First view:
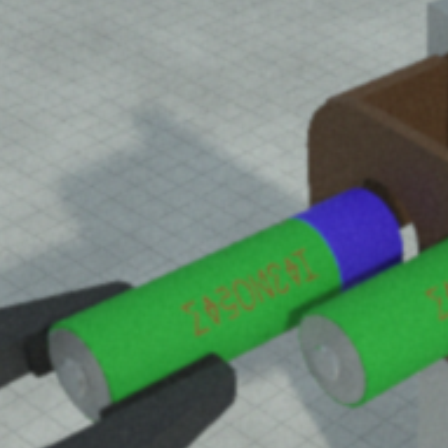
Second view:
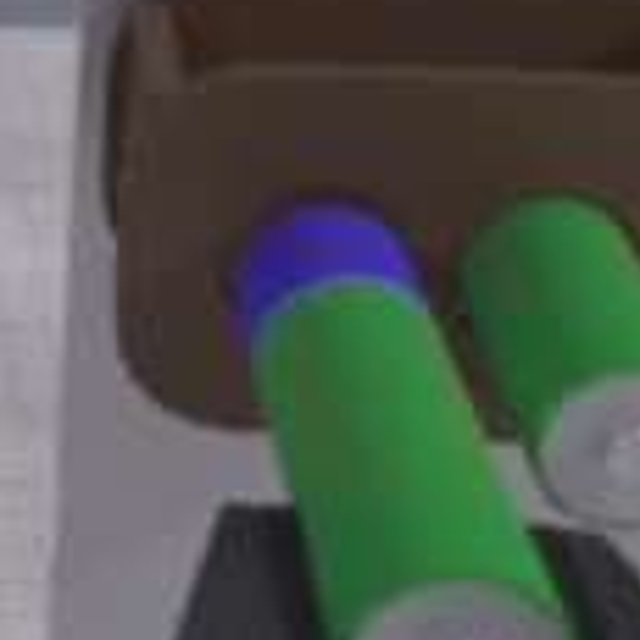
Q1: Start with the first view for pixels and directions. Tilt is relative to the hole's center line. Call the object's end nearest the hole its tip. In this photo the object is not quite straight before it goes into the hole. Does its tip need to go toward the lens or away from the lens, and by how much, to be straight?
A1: Toward the lens, 1.7°

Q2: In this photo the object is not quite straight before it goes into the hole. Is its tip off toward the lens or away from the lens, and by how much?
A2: Away from the lens, 1.7°
